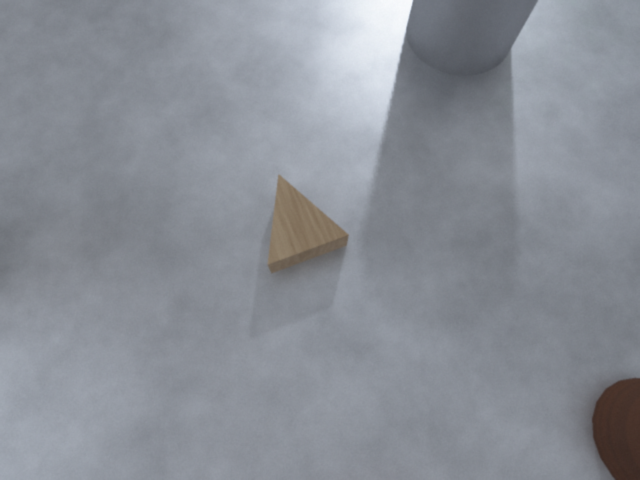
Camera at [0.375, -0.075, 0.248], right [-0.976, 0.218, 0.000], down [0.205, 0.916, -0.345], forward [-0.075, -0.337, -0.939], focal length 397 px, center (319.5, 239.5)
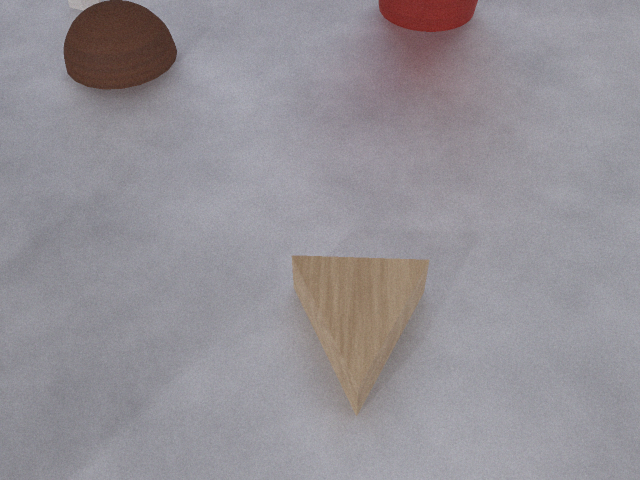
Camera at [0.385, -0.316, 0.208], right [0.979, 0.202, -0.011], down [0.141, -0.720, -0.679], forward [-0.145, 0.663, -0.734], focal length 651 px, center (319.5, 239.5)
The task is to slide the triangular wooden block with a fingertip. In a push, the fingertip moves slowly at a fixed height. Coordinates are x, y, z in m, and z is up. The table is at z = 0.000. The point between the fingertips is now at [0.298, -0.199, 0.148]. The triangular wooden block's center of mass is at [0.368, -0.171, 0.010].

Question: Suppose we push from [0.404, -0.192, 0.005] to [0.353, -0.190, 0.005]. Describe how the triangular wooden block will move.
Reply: It slides, and turns clockwise by about 60° (seen from above).
